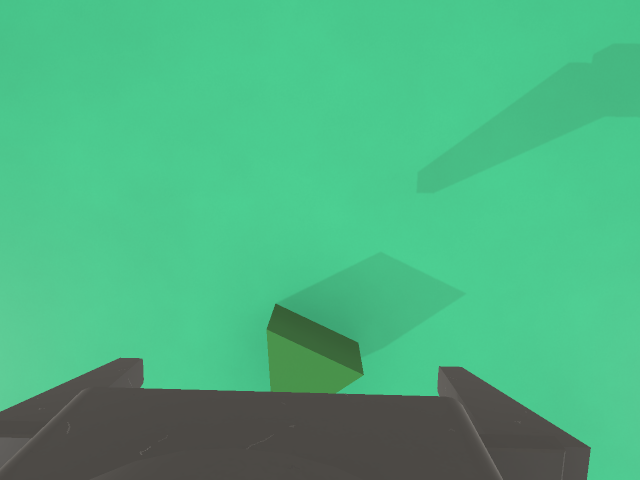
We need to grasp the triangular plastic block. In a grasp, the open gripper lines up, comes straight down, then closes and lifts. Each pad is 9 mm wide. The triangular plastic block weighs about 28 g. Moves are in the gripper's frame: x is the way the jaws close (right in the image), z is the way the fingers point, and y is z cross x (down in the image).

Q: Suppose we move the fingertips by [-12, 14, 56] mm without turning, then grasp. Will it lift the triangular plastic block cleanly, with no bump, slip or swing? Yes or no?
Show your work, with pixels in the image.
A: Open fingertips: [165, 345] and [380, 351]
Their height above the table: 19 mm
Way in: clear.
The fingers overlap it by 16 mm from their tips.
Width at the pads: 39 mm
Once gripped, the pads press on it about 5° from head-on.
Weight: about 28 g
Center of mass: [303, 362], 9 mm horizontally from the middle of where it's gripped
The pads can hold that.
Answer: Yes
